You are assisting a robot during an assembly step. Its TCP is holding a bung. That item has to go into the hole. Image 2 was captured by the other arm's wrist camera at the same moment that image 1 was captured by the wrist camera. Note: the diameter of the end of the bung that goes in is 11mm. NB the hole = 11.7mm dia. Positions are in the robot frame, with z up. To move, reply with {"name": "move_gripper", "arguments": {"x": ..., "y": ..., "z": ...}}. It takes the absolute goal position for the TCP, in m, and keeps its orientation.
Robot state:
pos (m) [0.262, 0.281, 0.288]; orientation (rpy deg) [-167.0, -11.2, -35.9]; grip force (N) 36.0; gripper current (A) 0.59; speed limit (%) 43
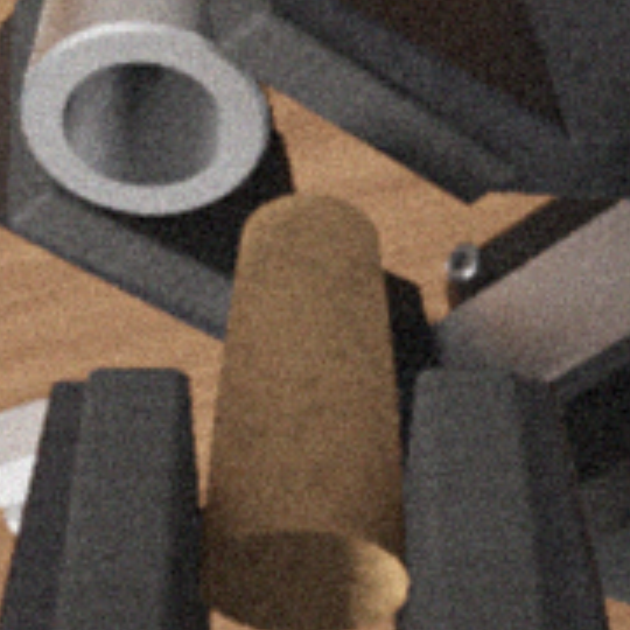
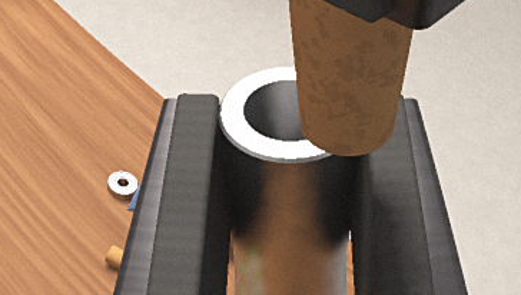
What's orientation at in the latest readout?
[-167.0, -11.2, -35.9]

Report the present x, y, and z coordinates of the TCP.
[0.262, 0.281, 0.288]
